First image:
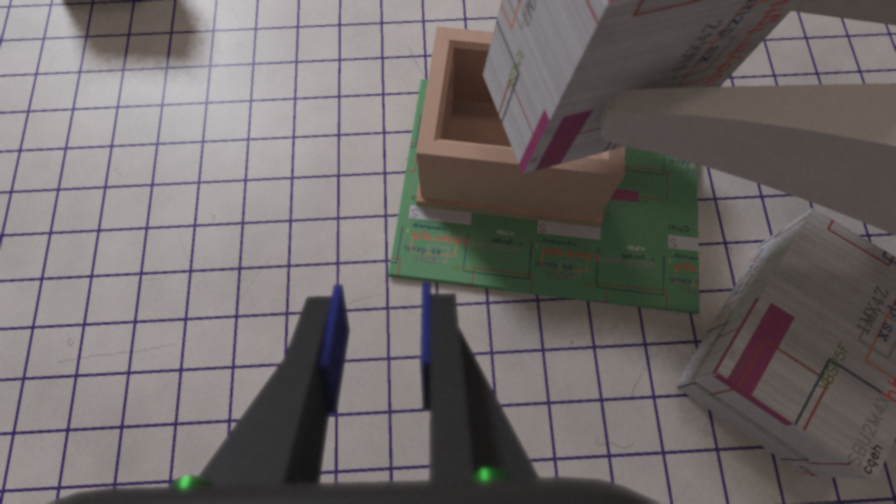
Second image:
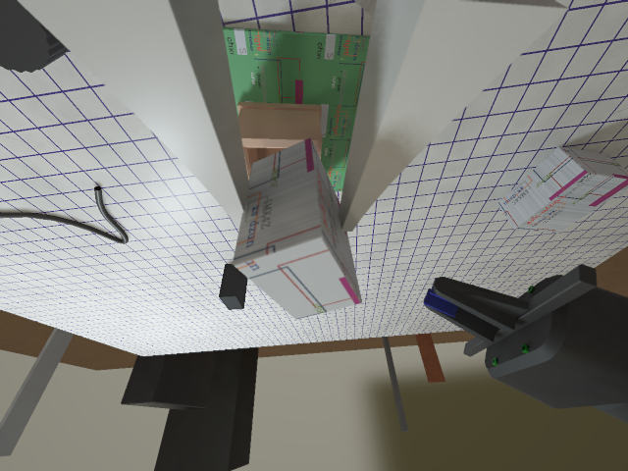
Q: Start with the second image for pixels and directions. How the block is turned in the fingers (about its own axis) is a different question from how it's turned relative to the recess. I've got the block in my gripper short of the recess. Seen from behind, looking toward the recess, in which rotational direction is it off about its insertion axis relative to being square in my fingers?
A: Counter-clockwise
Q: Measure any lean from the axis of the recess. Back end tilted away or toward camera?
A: toward
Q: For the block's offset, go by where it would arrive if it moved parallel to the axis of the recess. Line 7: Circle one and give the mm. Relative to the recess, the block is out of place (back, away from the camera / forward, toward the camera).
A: Forward, toward the camera, 17.6 mm
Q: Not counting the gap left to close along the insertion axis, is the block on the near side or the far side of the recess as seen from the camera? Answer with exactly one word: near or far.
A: near
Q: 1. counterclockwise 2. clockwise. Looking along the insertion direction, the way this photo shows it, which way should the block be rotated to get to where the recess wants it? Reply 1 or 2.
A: 2
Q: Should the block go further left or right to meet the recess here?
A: left
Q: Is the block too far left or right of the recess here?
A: right
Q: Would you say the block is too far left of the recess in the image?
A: No
